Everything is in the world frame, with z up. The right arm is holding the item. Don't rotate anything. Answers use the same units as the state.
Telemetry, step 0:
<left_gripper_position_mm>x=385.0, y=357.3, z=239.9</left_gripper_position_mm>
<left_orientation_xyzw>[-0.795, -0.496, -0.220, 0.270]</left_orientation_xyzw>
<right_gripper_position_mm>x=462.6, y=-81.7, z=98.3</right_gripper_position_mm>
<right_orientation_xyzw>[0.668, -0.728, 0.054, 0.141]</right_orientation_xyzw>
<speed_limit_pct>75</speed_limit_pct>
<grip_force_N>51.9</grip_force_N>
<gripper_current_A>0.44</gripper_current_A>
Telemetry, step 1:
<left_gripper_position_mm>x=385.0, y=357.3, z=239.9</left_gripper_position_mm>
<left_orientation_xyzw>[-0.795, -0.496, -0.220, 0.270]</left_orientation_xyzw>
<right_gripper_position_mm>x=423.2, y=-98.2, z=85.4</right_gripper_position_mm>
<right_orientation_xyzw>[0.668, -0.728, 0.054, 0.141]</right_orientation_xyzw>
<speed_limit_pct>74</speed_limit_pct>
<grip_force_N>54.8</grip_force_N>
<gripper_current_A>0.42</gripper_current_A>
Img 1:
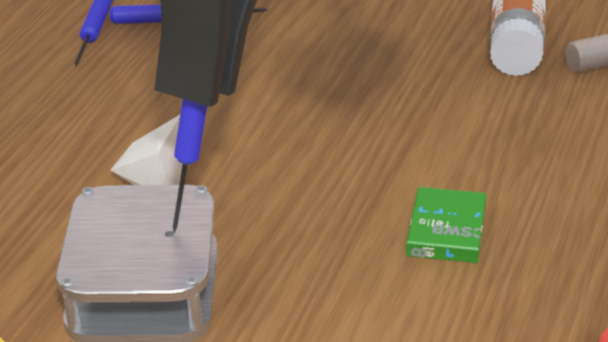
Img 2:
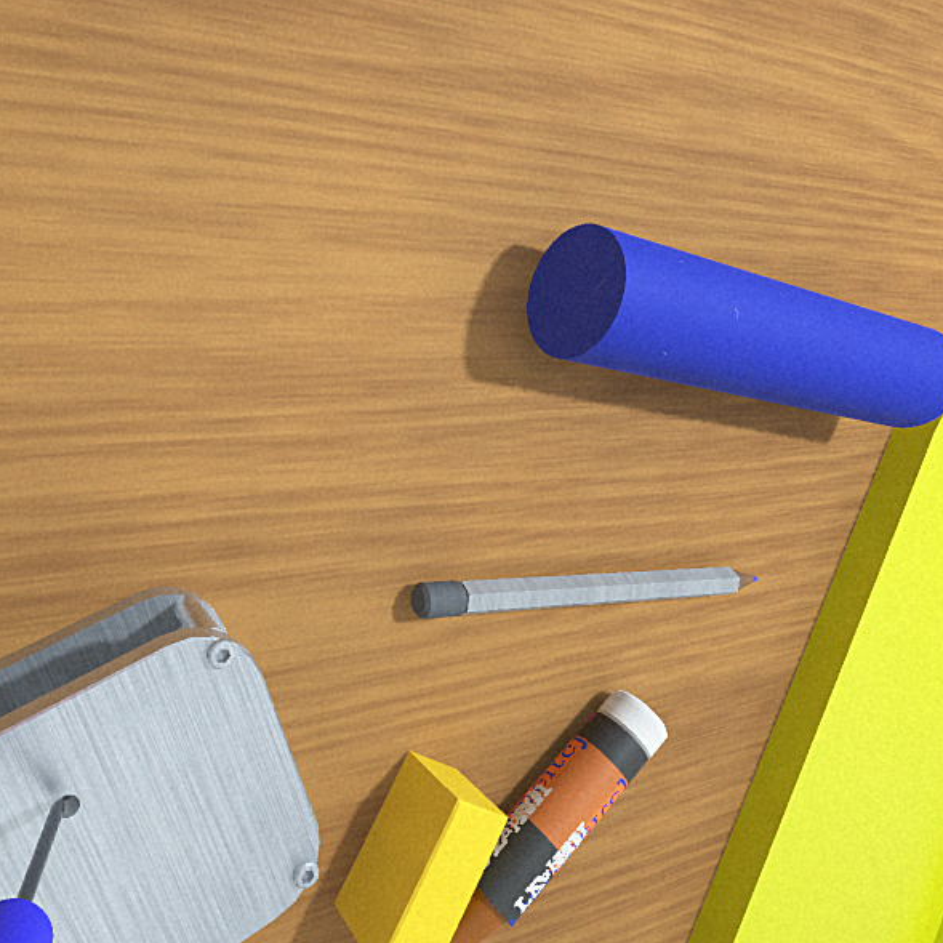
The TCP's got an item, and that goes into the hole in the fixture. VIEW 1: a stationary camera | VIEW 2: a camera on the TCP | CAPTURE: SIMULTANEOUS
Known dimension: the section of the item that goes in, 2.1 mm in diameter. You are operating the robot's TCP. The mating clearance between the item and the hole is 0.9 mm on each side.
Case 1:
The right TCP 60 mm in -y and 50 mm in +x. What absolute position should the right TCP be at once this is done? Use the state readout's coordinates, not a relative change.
x=473.2, y=-158.2, z=85.4

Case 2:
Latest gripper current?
0.42 A
